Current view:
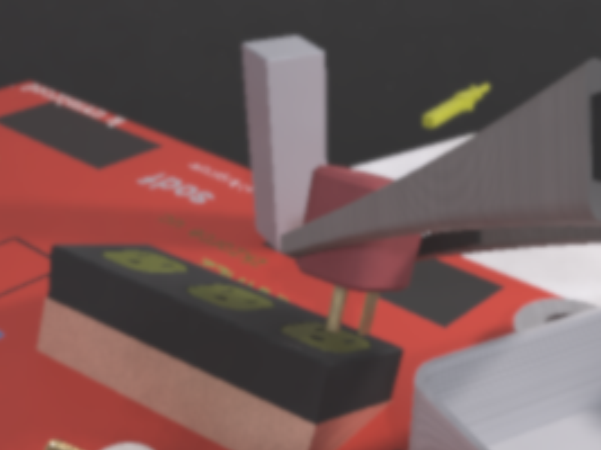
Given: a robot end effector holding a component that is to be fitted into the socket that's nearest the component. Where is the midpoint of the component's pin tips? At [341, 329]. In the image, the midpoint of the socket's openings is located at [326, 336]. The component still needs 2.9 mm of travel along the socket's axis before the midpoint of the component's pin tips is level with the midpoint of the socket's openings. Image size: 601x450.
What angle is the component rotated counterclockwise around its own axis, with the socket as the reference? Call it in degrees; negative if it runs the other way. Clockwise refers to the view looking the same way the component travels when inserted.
-1
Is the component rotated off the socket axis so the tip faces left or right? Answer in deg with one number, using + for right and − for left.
0
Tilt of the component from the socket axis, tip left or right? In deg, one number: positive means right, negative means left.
0
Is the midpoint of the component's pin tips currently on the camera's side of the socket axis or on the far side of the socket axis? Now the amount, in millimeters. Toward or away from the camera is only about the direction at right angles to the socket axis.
Hard to tell from this view: probably between 5.0 mm to the camera's side and 8.0 mm to the far side. I'd look again from closer, or from another side.
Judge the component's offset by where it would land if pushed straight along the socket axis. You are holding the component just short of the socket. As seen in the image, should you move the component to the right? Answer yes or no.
No
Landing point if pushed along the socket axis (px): [339, 337]
